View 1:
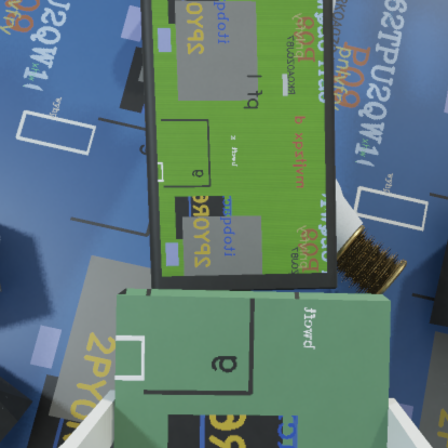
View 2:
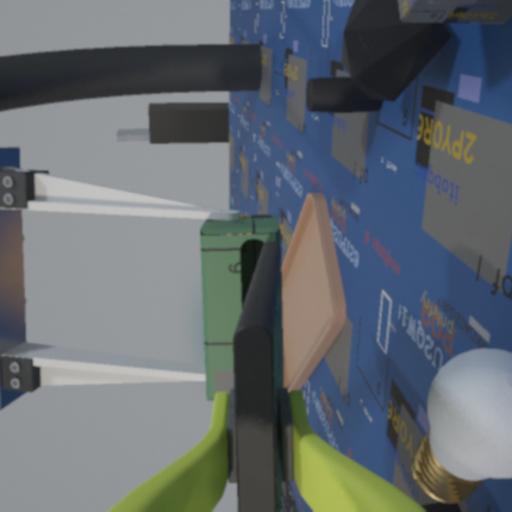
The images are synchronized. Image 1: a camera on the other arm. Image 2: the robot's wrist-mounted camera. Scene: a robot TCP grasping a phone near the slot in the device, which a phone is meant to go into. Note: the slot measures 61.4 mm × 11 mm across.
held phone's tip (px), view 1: x=245, y=290
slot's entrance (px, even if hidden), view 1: x=248, y=295
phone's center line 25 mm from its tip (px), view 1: x=243, y=209
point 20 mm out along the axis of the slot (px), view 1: x=249, y=227
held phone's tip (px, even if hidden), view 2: x=273, y=312
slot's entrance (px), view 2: x=255, y=314
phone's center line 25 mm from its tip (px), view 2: x=271, y=329
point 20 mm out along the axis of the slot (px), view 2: x=255, y=329
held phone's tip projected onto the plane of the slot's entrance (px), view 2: x=273, y=311
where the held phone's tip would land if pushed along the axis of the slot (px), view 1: x=245, y=296

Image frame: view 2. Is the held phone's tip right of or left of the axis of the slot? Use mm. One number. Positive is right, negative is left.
+7.3

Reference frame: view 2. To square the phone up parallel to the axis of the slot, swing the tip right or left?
left

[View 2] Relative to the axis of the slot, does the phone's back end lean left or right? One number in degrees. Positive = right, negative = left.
-3

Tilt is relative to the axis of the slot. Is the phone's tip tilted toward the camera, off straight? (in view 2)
No.

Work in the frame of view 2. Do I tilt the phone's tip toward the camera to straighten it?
Yes.

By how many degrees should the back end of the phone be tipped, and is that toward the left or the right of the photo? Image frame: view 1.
3°, toward the right.

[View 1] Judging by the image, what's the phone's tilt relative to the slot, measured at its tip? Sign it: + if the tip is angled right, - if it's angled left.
3°
